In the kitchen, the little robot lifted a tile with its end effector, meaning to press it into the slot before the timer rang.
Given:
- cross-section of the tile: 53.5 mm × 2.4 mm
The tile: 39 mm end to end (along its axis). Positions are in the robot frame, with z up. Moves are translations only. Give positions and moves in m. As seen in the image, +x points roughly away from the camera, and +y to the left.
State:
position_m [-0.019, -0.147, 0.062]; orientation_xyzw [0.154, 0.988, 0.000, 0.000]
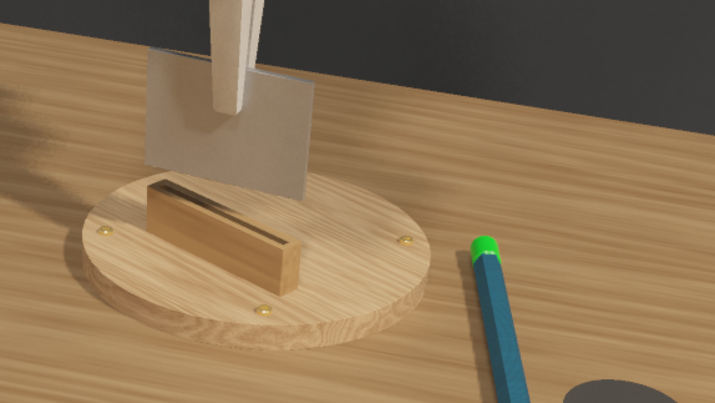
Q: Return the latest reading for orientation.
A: [0.154, 0.988, 0.000, 0.000]

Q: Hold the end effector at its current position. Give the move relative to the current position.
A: [0.000, 0.000, 0.000]
